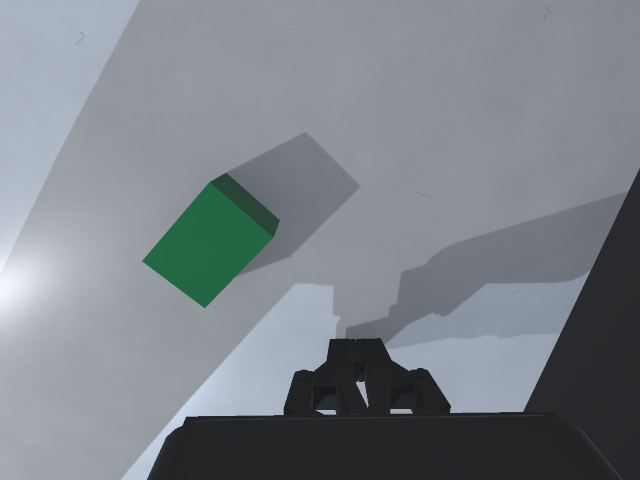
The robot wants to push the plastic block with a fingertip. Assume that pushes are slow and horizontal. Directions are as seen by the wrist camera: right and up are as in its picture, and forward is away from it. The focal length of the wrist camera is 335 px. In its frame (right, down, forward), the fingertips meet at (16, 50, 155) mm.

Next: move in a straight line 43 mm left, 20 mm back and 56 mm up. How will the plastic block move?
It slides, and turns counterclockwise by about 15° (seen from above).
